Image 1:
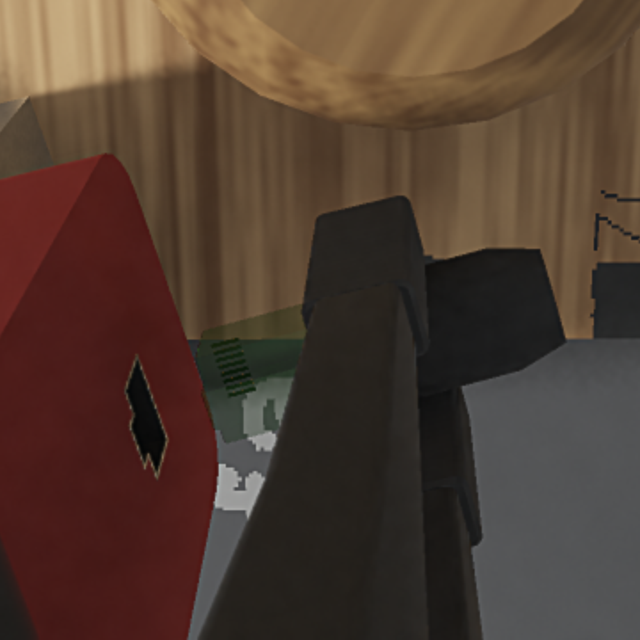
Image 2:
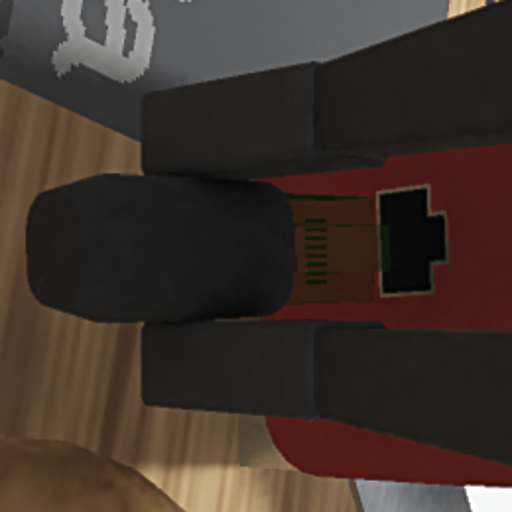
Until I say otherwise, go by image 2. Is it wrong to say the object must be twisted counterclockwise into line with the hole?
No
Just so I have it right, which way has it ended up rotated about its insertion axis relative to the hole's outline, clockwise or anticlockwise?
Clockwise
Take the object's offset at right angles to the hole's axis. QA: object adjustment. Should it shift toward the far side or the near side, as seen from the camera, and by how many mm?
Near side, 1 mm
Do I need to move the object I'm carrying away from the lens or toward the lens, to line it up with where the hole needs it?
I need to move it toward the lens.
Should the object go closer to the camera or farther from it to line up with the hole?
Closer
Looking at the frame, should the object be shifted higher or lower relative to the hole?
Higher
